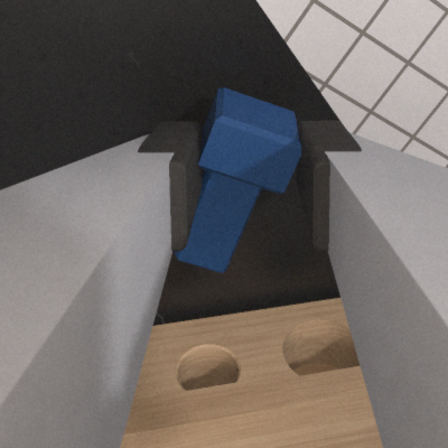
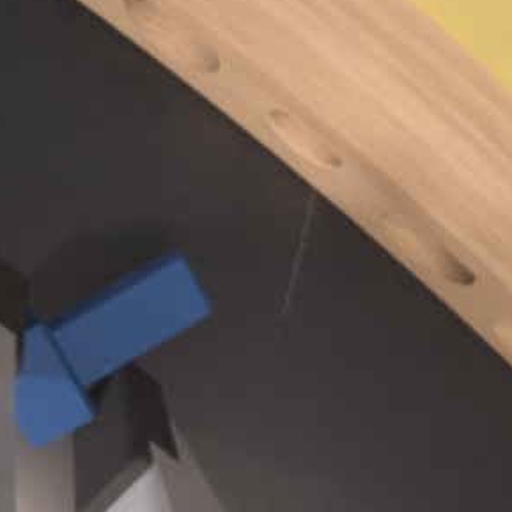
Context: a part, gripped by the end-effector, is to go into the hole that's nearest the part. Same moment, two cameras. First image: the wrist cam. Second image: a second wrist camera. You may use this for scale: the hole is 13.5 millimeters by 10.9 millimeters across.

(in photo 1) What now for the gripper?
Swing the part's rear end 21 deg left and 2 deg closer to the camera, pivoting on its leading end. Roll it 12 deg counterclockwise, as seen from its rear end. Shift the part 3.4 mm closer to the camera. Then slide it straight in.
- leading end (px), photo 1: x=200, y=259
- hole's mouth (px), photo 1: x=208, y=369
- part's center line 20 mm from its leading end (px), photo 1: x=233, y=178
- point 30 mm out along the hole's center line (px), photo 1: x=202, y=262
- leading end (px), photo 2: x=194, y=279
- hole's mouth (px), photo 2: x=304, y=140
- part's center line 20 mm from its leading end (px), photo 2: x=84, y=344
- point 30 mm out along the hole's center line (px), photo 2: x=190, y=287
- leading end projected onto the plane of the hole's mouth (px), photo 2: x=298, y=144
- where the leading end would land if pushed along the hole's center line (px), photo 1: x=205, y=357
